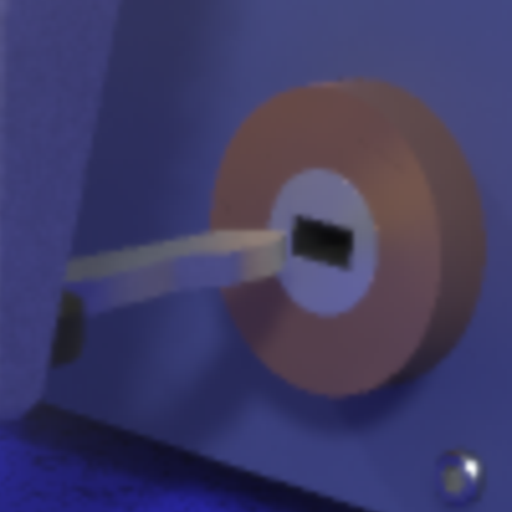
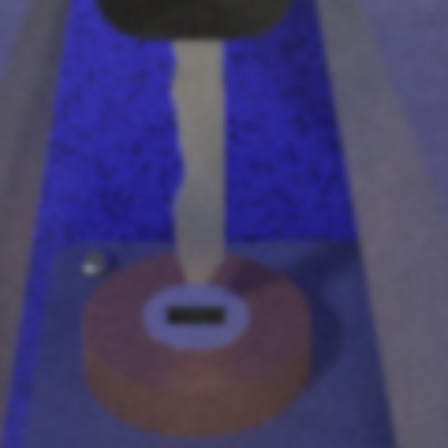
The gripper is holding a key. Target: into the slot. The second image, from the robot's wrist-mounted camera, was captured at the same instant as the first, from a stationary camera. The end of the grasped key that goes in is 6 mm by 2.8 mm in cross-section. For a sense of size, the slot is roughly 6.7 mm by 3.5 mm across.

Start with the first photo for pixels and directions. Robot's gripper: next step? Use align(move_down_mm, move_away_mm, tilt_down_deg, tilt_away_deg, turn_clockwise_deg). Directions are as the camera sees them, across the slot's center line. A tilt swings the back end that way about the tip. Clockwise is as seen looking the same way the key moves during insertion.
align(0.2, -0.1, 0, 0, 0)
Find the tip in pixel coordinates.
(278, 248)
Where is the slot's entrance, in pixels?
(322, 242)
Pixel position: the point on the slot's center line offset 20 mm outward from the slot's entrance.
(151, 276)
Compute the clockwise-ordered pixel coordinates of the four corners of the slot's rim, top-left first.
(294, 213), (354, 229), (350, 271), (291, 254)
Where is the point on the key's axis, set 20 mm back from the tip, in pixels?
(104, 283)
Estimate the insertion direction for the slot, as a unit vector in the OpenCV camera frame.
[0.76, -0.23, 0.61]
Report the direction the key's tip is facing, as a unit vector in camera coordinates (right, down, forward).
[0.75, -0.23, 0.62]
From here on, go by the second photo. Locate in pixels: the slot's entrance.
(195, 315)
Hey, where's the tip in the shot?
(197, 276)
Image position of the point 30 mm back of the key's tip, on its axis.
(194, 25)
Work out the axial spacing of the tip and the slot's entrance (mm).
5 mm
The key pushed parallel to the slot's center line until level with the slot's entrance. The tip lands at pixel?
(197, 316)
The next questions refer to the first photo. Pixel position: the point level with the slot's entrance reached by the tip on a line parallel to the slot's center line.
(320, 240)
